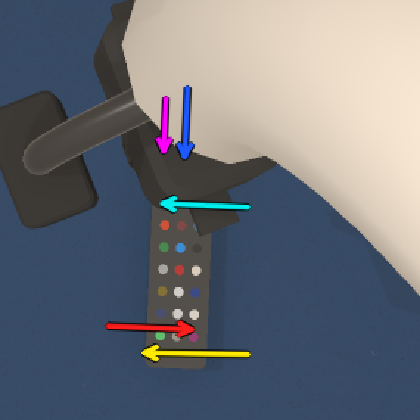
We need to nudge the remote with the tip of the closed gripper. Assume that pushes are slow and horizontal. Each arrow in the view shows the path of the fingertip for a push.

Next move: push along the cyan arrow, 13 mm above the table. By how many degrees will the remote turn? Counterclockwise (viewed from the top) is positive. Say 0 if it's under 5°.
27
